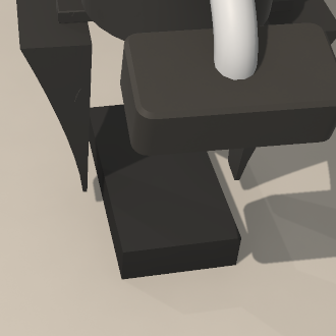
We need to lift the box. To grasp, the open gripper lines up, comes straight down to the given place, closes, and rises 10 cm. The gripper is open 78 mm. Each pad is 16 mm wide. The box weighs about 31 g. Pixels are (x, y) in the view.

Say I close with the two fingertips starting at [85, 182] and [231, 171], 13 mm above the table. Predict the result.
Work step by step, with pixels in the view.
Way in: clear.
The fingers overlap it by 7 mm from their tips.
Width at the pads: 57 mm
Once gripped, the pads press on it head-on.
Weight: about 31 g
Center of mass: [156, 180], 0 mm horizontally from the middle of where it's gripped
The pads can hold that.
Answer: It's held firmly, and lifts cleanly.
